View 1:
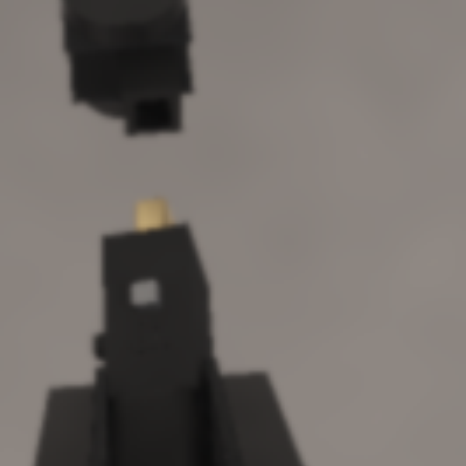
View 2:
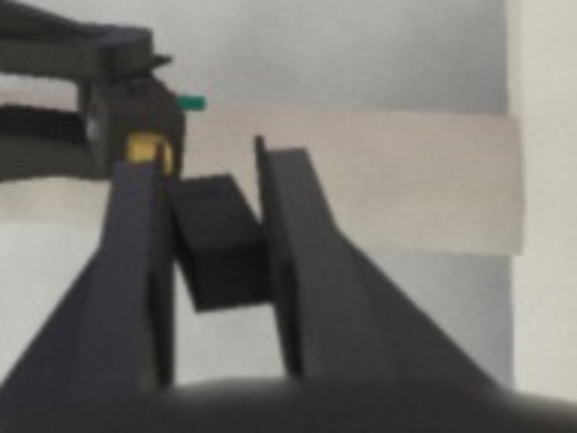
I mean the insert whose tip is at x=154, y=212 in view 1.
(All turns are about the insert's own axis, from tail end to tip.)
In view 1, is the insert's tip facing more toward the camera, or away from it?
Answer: away
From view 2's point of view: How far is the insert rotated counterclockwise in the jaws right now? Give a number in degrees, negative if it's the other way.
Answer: -10
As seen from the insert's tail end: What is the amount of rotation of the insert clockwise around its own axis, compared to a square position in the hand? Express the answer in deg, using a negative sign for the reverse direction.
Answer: -10
